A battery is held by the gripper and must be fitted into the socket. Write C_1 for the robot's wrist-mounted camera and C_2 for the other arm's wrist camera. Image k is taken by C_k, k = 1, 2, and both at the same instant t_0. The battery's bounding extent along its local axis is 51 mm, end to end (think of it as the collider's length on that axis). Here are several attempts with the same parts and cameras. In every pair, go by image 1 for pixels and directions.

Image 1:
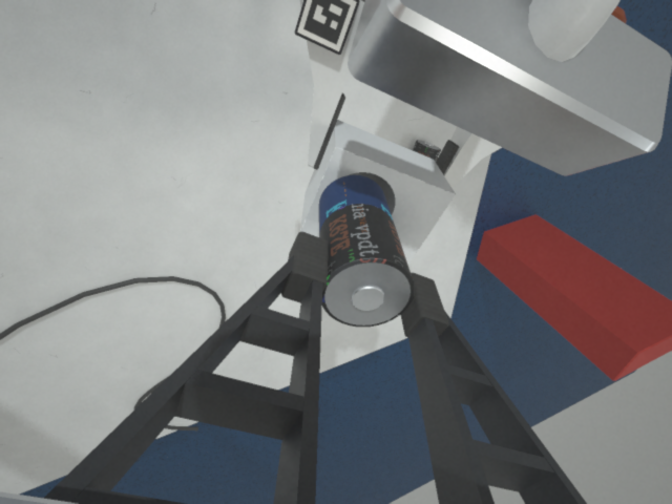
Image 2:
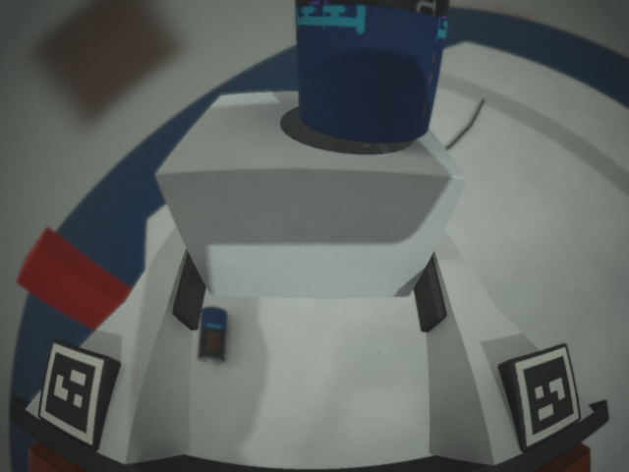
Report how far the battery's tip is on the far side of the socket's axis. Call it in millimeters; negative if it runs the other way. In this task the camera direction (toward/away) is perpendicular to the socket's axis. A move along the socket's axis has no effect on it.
-1

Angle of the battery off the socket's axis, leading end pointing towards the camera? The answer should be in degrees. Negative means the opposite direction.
1

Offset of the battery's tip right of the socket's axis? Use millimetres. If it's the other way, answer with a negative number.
-3
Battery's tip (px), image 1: [352, 205]
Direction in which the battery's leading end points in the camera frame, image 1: [-0.05, -0.60, 0.80]

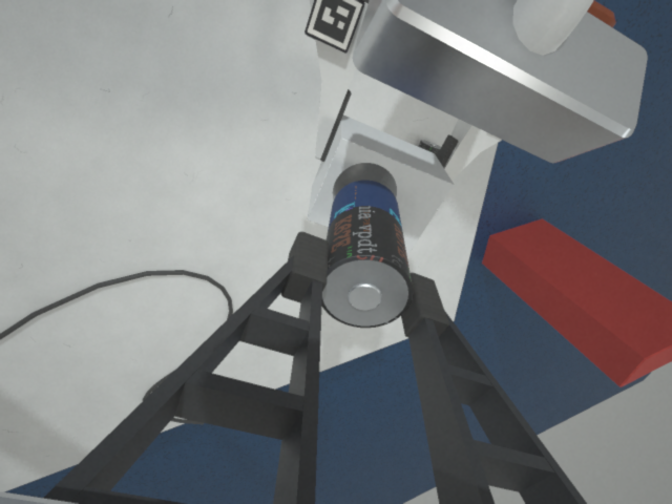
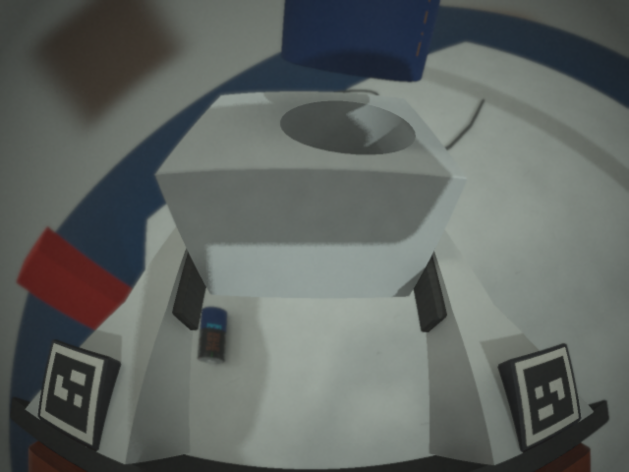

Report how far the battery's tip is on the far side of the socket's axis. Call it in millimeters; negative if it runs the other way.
2

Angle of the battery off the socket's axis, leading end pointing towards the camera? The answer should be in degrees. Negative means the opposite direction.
-2

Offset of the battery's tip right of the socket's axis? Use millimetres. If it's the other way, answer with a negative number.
-1
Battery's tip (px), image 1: [364, 211]
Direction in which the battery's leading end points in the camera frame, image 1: [0.07, -0.56, 0.83]
